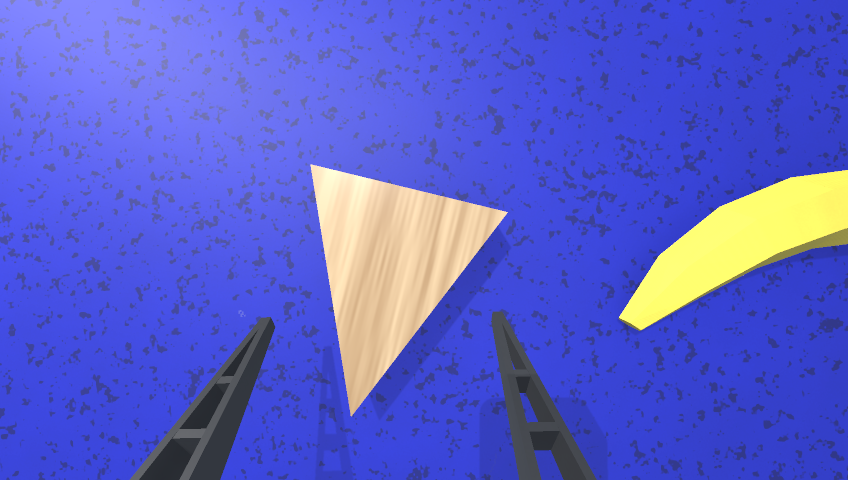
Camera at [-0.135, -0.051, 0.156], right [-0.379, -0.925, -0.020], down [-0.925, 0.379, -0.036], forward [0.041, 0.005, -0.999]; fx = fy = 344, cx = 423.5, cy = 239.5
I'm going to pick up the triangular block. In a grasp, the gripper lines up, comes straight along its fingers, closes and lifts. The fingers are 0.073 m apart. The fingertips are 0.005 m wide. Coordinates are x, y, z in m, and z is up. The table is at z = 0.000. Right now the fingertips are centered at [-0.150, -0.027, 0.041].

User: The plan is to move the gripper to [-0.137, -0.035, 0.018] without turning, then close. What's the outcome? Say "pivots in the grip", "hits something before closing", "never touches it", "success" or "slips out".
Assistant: success

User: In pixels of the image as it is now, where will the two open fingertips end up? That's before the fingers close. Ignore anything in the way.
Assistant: [304, 272] and [486, 267]

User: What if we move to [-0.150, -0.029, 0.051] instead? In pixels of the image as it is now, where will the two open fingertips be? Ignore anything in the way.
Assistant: [260, 327] and [501, 321]

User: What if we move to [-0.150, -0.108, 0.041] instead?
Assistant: [495, 230] and [717, 224]
